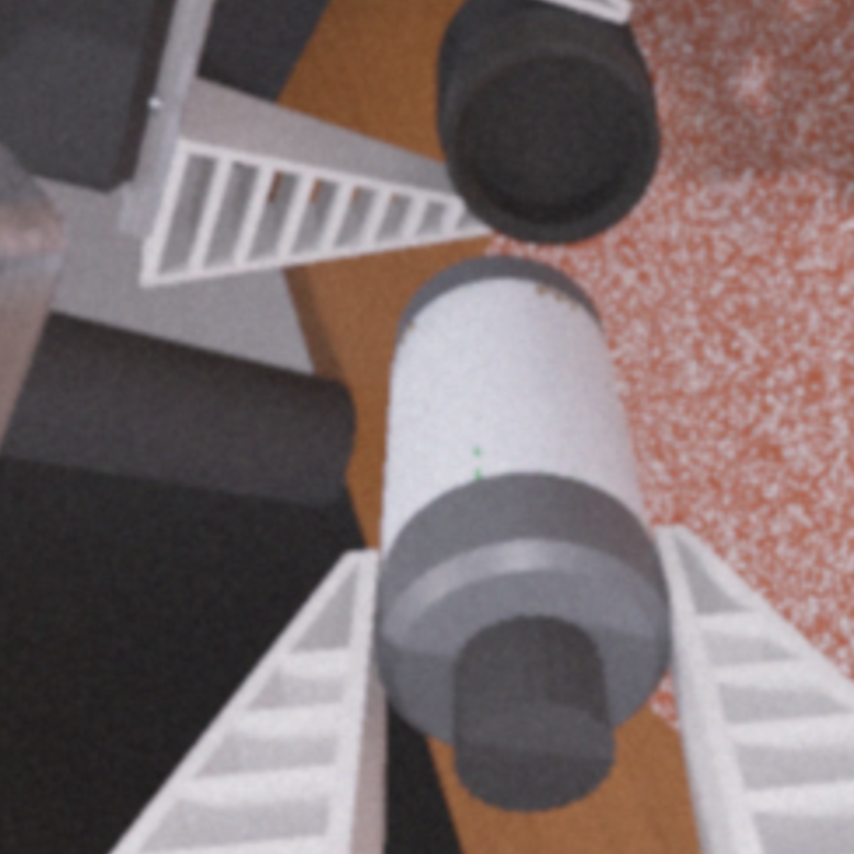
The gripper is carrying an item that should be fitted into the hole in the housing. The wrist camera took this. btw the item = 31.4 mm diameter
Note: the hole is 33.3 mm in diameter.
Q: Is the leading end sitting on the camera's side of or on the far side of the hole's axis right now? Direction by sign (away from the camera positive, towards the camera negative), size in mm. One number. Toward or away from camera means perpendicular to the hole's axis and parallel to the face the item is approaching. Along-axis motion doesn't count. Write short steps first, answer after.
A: Leading end at (500, 342), hole at (553, 150)
Gap along the axis ≈ 58.1 mm
Pushed straight in, it lands at (488, 177)
Its miss has a component of 18.3 px away from the camera
Scale that way ≈ 4.91 px/mm
Offset = 18.3 / 4.91 = 3.7 mm
Final answer: 3.7
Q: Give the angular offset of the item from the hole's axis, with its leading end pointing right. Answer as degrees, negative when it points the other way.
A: 0
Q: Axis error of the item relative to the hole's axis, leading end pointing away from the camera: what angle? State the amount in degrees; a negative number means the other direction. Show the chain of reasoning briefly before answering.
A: Leading end at (500, 342)
50 mm back along its center line: (518, 555)
If it were straight, that would be at (518, 571)
The difference has a component of 15.8 px towards the camera
At about 6.22 px/mm, that's 15.8 / 6.22 = 2.5 mm
Its rear end leans asin(2.5 / 50) = 3° that way, so its leading end points away from the camera
Final answer: 3
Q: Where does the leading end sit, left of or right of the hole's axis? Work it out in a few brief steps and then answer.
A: Leading end at (500, 342), hole at (553, 150)
Gap along the axis ≈ 58.1 mm
Pushed straight in, it lands at (488, 177)
Its miss has a component of 68.5 px left
Scale that way ≈ 5.27 px/mm
Offset = 68.5 / 5.27 = 13.0 mm
Final answer: Left
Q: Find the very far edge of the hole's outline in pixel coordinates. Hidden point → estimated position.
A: (562, 229)
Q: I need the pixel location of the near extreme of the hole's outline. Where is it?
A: (544, 65)
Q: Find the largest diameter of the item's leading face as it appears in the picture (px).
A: 180
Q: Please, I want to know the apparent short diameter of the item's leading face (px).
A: 156
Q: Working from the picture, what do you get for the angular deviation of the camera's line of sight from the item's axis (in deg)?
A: 30
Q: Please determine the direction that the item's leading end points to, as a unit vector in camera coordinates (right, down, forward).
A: [-0.11, -0.55, 0.83]
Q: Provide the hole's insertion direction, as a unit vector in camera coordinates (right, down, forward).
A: [-0.11, -0.59, 0.80]
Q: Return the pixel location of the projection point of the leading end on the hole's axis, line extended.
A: (583, 310)
